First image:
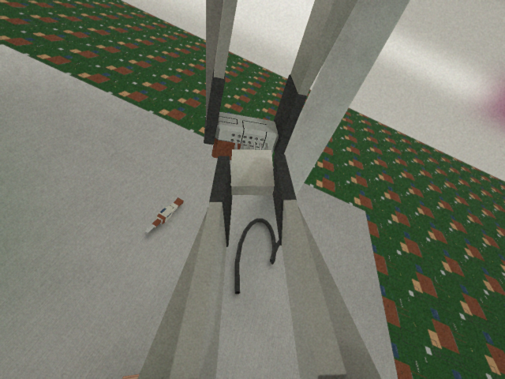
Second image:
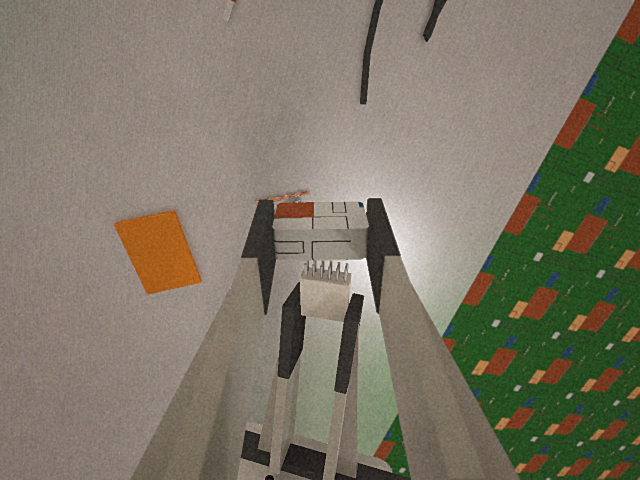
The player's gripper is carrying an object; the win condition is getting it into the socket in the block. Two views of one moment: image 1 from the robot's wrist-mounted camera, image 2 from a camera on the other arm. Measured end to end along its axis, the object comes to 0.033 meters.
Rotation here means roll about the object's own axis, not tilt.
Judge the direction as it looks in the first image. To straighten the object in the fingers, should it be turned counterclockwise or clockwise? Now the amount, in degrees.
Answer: Counterclockwise, 4°

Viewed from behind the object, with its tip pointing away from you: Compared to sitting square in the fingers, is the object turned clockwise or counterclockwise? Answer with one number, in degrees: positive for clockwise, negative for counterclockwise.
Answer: +4

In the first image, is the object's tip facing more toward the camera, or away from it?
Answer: Away
